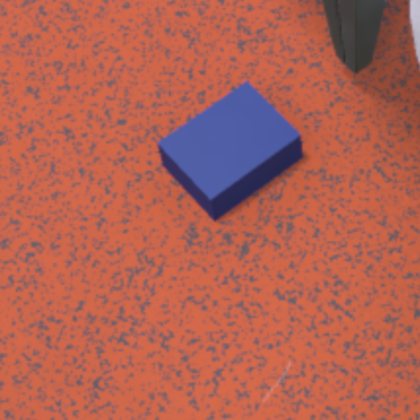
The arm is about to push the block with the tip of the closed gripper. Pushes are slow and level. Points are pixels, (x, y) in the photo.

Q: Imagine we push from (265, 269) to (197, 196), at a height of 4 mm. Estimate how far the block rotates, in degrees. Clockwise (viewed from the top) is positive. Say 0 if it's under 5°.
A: 26
